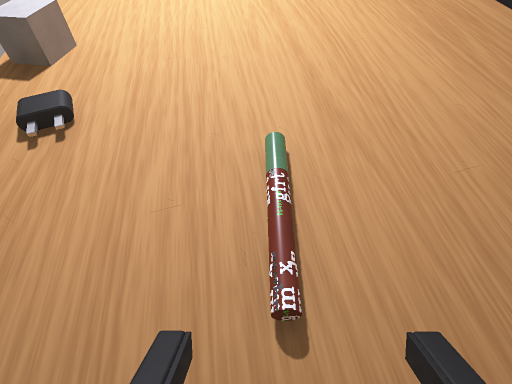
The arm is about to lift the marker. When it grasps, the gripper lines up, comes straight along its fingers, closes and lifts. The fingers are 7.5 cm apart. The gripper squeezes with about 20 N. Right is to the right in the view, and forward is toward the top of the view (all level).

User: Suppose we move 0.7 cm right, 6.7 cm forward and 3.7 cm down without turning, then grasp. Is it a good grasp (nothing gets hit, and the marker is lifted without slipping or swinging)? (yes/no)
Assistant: no

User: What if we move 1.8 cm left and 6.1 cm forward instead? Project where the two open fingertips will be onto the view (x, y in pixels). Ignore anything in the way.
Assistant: (170, 210) and (327, 208)

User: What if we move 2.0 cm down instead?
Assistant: (201, 359) and (389, 360)

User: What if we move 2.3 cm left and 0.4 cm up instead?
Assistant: (124, 341) and (339, 342)

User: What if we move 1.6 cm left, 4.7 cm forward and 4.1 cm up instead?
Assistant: (144, 169) and (356, 166)

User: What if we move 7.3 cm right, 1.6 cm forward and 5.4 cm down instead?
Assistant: (357, 342) and (509, 342)
